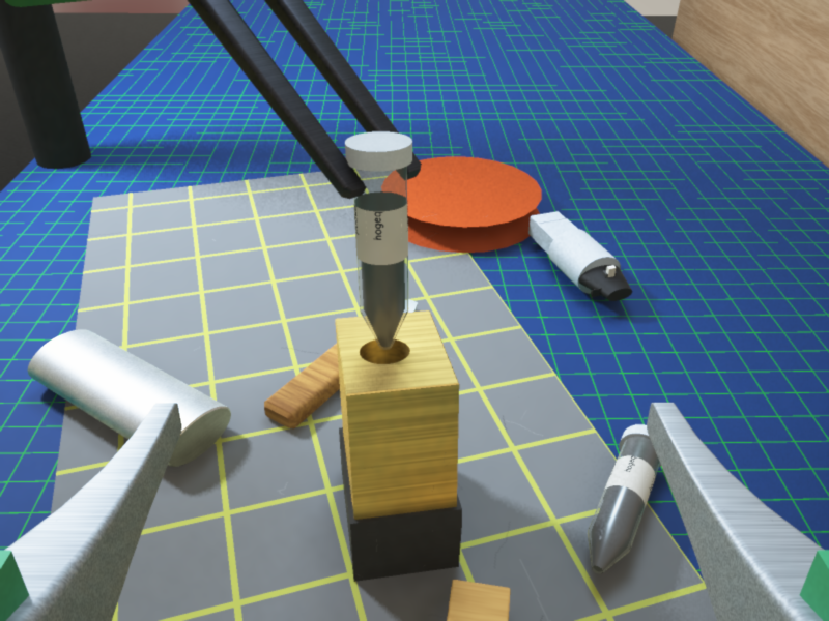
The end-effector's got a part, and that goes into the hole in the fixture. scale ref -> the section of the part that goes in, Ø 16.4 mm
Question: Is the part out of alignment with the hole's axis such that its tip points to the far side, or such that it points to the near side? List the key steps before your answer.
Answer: If it were straight, the part would be seen about 60° from end-on
It's seen about 57° from end-on
Its back end leans 60 - 57 = 3° to the near side, so its tip points to the far side
Answer: Far side
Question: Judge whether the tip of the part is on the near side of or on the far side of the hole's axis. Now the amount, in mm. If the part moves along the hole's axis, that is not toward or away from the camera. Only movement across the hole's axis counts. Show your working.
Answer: Tip at (385,346), hole at (384,351)
Gap along the axis ≈ 2.1 mm
Pushed straight in, it lands at (385,351)
Its miss has a component of 0.7 px to the near side
Scale that way ≈ 1.49 px/mm
Offset = 0.7 / 1.49 = 0.5 mm
Answer: Near side, 0.5 mm
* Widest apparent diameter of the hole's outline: 51 px
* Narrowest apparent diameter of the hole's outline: 26 px
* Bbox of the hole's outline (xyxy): [359, 338, 410, 364]
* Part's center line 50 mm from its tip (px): (380,209)
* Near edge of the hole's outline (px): (385,364)
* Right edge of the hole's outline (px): (410,350)
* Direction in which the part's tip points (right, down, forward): [0.01, 0.86, 0.50]
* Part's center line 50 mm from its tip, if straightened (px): (380,207)
